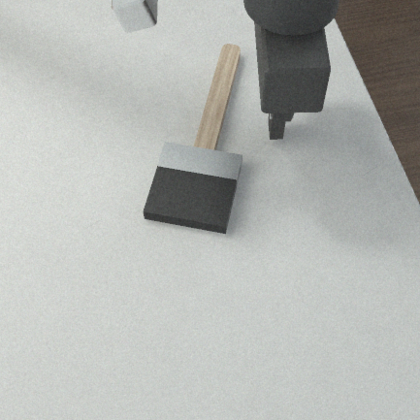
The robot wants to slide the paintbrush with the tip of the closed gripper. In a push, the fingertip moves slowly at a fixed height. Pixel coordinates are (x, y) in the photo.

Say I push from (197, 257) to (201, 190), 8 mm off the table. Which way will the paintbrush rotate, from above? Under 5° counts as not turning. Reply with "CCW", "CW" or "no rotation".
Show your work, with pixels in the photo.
In the photo, it goes mostly up.
The center of mass is at (203, 153).
The push's line passes through the center of mass.
Pushing up, through the center of mass, slides it with almost no turn.
Answer: no rotation
